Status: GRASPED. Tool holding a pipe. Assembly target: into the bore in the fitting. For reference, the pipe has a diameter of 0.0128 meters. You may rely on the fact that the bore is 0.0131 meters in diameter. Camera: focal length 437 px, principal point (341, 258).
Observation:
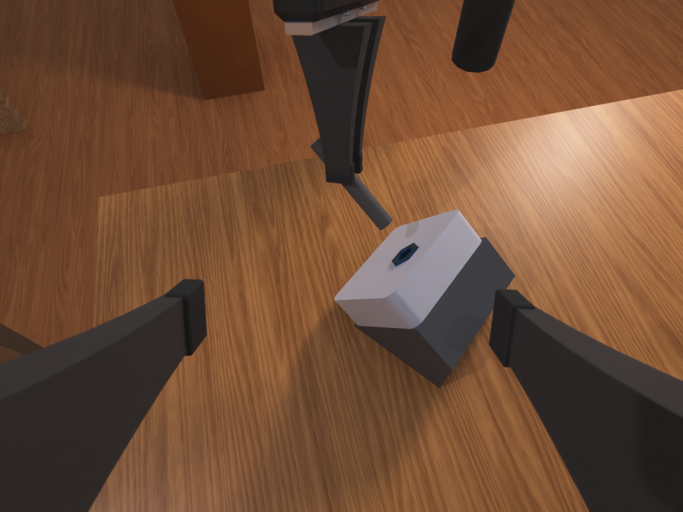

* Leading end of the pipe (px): (386, 224)
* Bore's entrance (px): (404, 253)
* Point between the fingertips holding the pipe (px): (344, 176)
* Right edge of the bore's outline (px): (410, 248)
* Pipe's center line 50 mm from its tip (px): (343, 173)
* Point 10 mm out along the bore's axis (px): (396, 244)
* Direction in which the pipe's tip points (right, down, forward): [0.64, 0.73, 0.24]
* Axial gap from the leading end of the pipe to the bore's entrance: 27.0 mm
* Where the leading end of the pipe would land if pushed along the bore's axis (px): (407, 250)
